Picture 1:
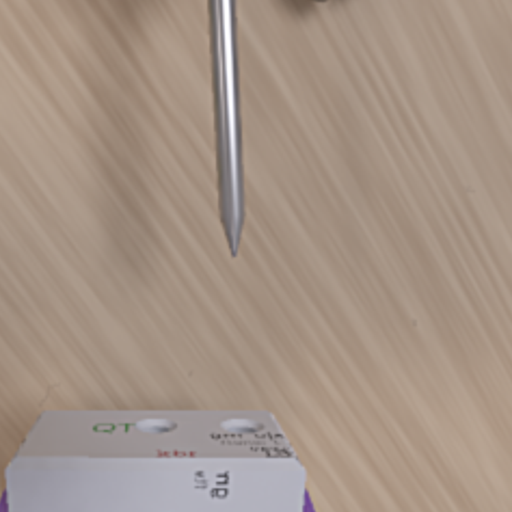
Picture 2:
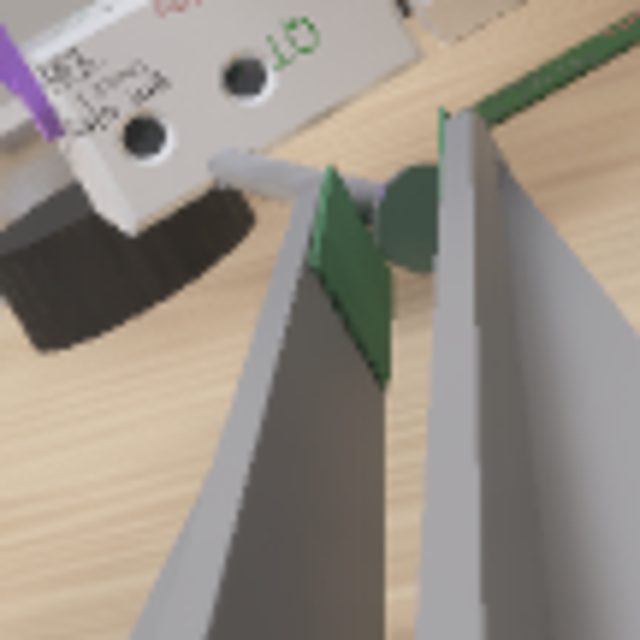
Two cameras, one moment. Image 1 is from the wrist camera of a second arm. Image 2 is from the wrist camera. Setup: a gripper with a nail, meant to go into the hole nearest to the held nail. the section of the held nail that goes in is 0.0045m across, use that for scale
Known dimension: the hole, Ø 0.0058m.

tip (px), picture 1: (234, 257)
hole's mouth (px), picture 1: (242, 425)
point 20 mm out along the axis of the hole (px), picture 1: (248, 316)
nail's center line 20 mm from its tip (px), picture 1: (228, 131)
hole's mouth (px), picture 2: (145, 137)
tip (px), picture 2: (210, 162)
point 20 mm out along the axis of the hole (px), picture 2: (167, 145)
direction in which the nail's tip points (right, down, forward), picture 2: [-0.44, 0.03, 0.90]
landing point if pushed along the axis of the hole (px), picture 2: (173, 149)
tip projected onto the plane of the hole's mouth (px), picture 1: (227, 420)

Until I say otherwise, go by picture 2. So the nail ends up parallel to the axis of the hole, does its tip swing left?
no

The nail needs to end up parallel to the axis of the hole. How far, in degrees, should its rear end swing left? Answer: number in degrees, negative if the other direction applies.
6

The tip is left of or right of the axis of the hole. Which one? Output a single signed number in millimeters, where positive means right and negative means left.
3.7

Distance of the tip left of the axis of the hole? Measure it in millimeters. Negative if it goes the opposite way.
-3.7

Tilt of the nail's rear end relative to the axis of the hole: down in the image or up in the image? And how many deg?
1° down

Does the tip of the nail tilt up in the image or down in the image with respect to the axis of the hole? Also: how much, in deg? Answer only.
1° up
